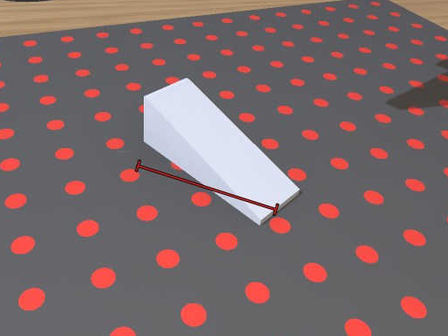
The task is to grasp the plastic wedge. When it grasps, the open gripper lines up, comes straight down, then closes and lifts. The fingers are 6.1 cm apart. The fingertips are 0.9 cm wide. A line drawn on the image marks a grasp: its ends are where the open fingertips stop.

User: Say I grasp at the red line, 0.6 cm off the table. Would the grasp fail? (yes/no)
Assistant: yes
